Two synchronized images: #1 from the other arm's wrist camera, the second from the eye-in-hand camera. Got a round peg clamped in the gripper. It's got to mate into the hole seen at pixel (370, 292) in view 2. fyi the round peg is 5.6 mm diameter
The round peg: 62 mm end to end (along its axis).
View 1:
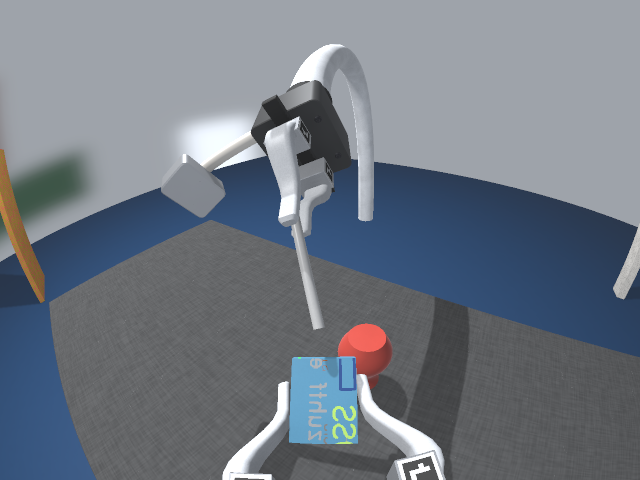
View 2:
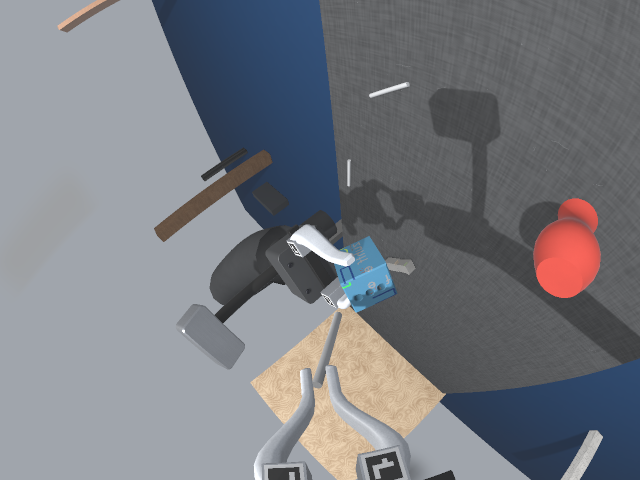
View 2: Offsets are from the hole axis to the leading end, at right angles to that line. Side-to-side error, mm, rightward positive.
-26.5 mm
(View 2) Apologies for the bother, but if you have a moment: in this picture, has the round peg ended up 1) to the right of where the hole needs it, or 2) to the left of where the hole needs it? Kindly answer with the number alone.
2
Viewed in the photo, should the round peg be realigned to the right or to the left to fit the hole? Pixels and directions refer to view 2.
Right
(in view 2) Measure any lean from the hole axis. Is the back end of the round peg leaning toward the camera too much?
Yes
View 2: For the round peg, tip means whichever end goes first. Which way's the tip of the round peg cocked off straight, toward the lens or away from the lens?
Away
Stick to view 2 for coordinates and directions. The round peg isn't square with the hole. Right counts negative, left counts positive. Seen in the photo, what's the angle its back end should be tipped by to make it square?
-17.1°
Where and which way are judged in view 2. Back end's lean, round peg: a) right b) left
b
